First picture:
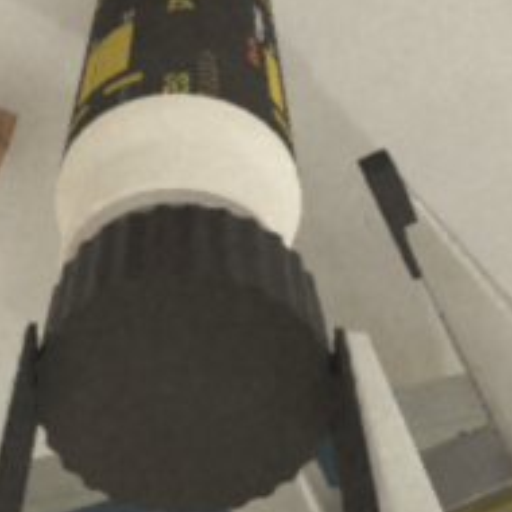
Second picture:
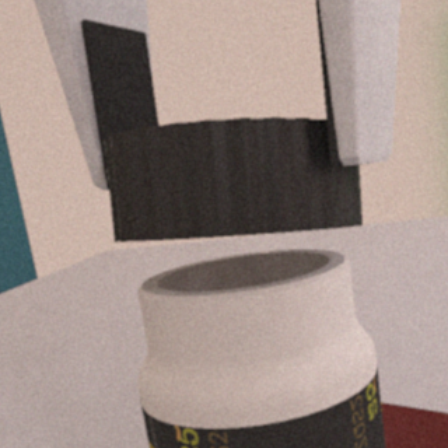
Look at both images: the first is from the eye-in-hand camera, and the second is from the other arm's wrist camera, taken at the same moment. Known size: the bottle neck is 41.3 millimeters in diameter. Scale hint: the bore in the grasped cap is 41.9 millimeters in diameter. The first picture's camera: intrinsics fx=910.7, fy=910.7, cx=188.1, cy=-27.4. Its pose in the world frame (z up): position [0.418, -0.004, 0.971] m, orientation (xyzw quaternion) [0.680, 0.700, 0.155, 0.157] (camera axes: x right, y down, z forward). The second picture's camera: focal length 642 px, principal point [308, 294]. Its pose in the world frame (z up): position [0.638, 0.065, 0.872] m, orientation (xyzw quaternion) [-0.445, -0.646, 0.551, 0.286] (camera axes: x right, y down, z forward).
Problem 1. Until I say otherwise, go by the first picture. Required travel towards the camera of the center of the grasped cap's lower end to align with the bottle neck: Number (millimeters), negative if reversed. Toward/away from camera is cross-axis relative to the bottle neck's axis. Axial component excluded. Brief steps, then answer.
The first picture: leading end at [185, 321], bottle neck at [175, 278]
The second picture: leading end at [240, 232], bottle neck at [244, 269]
Let g be the gap along the axis, d the offset away from the first picture's camera, and s the offset to the right in the first picture
s ≈ 1.8 mm
In the first picture it looks 6.8 mm out along the axis: 0.69 g + 0.72 d - 0.01 s = 6.8
In the second picture it looks 7.0 mm out along the axis: 0.98 g - 0.15 d - 0.1 s = 7.0
Solving: g = 7.7 mm, d = 2.1 mm
=> 2.1
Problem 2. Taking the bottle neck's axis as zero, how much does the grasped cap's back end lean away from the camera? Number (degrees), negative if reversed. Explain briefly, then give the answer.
If it were straight, the grasped cap would be seen about 46° from end-on
It's seen about 39° from end-on
Its back end leans 46 - 39 = 7° nearer to the camera, so its leading end points further from the camera
=> -7
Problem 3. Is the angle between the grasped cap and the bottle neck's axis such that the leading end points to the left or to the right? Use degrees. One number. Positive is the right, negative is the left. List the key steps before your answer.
Leading end at [185, 321]
10 mm back along its center line: [185, 363]
If it were straight, that would be at [184, 369]
The difference has a component of 0.1 px to the right
At about 6.3 px/mm, that's 0.1 / 6.3 = 0.0 mm
Its back end leans asin(0.0 / 10) = 0° that way
=> 0
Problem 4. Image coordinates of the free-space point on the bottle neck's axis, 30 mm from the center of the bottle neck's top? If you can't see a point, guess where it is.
[171, 429]
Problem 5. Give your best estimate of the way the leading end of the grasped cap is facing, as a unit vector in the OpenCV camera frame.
[0.00, -0.31, 0.95]
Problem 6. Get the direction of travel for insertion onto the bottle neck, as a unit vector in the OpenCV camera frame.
[0.01, -0.43, 0.90]
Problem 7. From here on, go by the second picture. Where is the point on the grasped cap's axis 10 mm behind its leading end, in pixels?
[236, 179]
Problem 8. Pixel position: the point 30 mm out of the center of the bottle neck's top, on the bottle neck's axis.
[220, 111]
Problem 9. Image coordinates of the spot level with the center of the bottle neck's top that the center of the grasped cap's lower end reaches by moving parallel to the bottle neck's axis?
[246, 271]
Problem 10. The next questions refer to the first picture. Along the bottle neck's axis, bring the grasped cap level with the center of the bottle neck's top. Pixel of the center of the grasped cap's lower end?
[186, 287]
